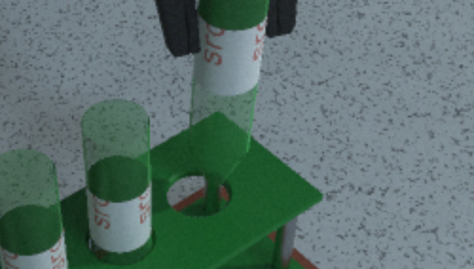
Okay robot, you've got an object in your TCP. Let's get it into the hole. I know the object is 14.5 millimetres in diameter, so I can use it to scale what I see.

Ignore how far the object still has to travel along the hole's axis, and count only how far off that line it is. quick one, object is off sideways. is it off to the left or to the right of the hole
to the right

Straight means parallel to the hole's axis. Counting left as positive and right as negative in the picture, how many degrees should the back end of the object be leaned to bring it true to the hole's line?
2°

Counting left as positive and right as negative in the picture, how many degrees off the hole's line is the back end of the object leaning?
-2°

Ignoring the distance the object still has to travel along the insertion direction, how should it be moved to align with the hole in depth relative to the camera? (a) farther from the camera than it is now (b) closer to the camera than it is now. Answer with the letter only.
b

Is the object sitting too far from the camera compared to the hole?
Yes
